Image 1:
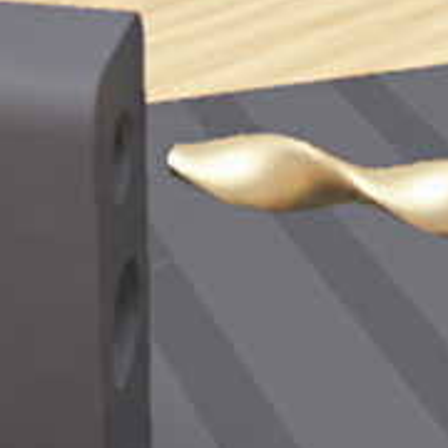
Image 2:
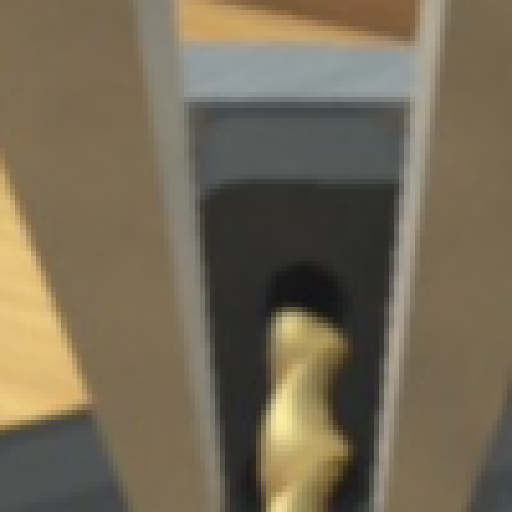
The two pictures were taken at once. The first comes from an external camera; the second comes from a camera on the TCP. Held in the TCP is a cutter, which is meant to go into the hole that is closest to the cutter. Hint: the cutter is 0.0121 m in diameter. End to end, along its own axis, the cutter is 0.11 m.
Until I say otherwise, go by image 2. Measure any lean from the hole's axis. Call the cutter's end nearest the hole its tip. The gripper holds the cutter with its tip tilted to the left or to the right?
The tip is tilted to the right.
